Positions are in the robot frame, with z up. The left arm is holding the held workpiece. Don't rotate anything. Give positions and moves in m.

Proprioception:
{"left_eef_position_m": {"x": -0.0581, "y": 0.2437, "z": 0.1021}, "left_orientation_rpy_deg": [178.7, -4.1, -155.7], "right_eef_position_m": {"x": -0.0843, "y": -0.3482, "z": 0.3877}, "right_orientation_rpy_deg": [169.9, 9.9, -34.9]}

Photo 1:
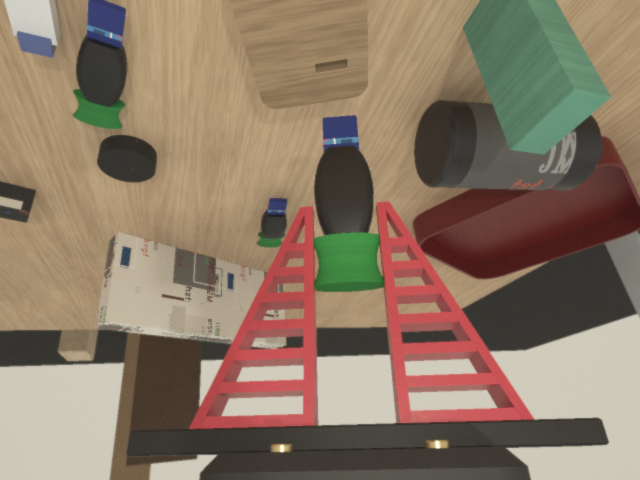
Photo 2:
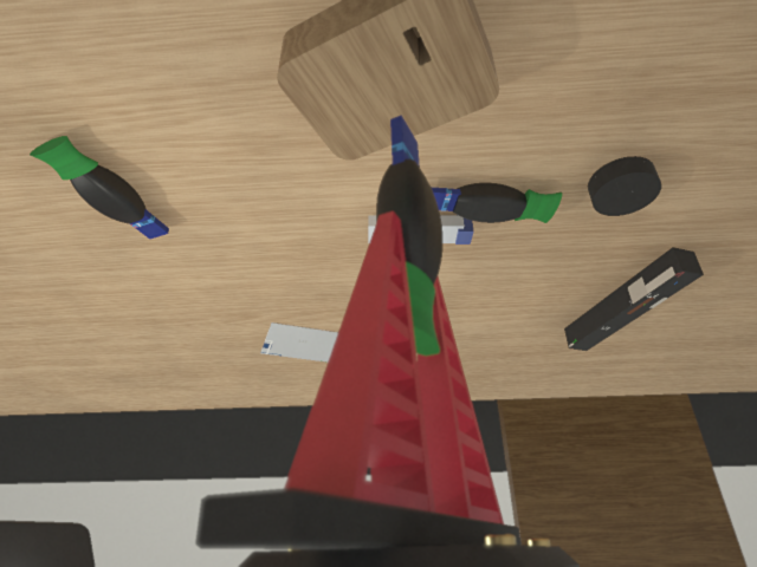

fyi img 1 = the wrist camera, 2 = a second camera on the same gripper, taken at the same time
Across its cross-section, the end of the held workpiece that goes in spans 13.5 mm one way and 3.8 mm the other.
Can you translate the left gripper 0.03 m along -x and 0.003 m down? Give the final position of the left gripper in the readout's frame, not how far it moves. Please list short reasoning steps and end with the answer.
Now at {"x": -0.0581, "y": 0.2437, "z": 0.1021}
Move by {"x": -0.0300, "y": 0.0000, "z": -0.0030}
x: -0.0581 - 0.0300 = -0.0881
y: 0.2437 + 0.0000 = 0.2437
z: 0.1021 - 0.0030 = 0.0991
=> {"x": -0.0881, "y": 0.2437, "z": 0.0991}
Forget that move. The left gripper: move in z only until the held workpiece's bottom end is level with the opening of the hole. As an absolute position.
{"x": -0.0581, "y": 0.2437, "z": 0.0633}
